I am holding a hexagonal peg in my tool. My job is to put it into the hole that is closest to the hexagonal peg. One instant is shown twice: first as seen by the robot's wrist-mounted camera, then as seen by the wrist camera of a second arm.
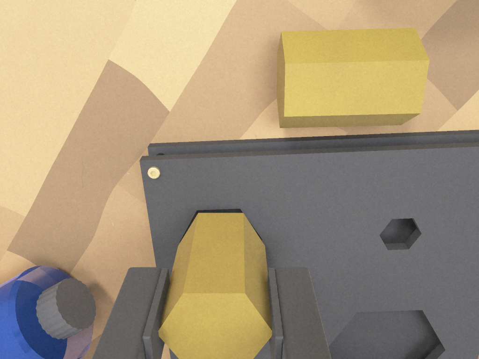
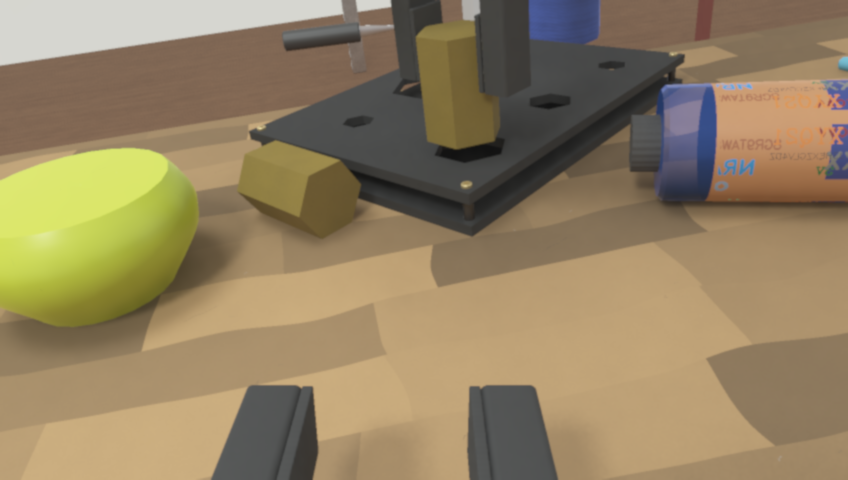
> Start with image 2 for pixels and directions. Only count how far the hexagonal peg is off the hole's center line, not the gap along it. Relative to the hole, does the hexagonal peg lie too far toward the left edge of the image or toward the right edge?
It lies too far toward the left edge.
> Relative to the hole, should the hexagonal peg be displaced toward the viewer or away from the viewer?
Away from the viewer
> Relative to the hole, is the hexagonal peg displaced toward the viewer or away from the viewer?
Toward the viewer
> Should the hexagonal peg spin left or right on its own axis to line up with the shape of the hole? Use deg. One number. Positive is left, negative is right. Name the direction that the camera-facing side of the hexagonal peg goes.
-3
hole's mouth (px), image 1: (220, 241)
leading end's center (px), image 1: (221, 245)
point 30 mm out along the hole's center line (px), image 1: (217, 283)
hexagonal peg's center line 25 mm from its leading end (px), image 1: (218, 282)
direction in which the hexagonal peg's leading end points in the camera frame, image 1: [0.00, -0.41, 0.91]
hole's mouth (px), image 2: (470, 147)
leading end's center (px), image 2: (464, 133)
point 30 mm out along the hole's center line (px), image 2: (465, 88)
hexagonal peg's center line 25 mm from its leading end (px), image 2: (460, 84)
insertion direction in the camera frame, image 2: [0.11, 0.85, 0.51]
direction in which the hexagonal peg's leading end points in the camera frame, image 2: [0.11, 0.85, 0.51]
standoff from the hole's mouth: 8.0 mm
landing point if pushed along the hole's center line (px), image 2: (465, 148)
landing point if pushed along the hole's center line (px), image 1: (222, 235)
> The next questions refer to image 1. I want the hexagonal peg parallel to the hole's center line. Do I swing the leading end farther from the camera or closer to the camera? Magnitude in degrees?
0 deg
